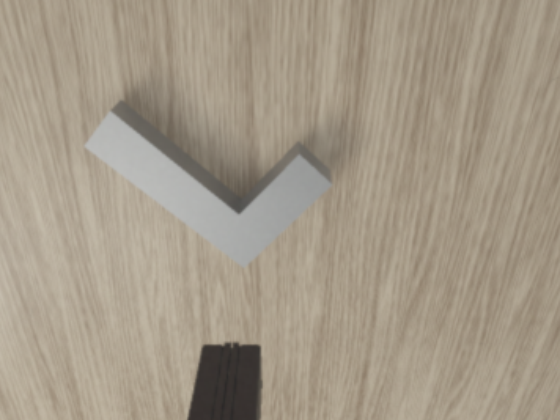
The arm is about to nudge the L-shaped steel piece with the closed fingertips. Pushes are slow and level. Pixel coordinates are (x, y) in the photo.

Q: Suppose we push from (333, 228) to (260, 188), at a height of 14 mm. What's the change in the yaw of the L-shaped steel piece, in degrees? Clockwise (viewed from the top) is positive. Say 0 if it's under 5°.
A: -11
